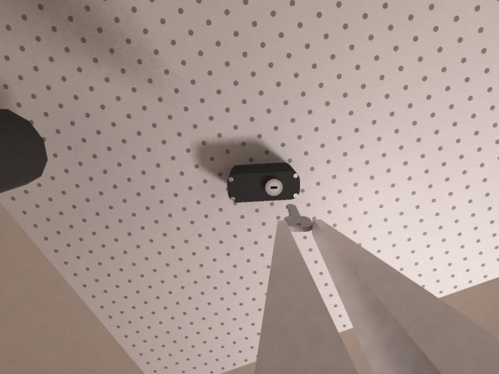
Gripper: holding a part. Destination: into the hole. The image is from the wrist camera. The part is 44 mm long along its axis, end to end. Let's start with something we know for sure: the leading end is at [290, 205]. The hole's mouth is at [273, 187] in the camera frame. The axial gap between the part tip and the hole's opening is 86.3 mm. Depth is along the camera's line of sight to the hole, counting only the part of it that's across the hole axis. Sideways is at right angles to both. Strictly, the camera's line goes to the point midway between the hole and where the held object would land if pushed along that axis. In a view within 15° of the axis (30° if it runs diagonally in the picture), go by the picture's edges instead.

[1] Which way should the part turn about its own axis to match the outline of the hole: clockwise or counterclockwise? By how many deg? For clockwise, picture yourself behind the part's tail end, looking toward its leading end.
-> Unclear from this view: somewhere between 24.0° clockwise and 14.0° counterclockwise. A closer look or another angle would help.

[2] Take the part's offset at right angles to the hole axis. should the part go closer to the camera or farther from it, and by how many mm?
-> farther from the camera, 8 mm

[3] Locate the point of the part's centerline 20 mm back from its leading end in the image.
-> [294, 214]

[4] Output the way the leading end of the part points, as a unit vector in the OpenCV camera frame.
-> [0.01, -0.30, 0.96]

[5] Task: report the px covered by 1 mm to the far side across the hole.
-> 0.8

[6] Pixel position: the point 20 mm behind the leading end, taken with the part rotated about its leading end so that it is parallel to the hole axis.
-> [294, 215]

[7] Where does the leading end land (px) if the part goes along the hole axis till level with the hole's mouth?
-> [277, 178]
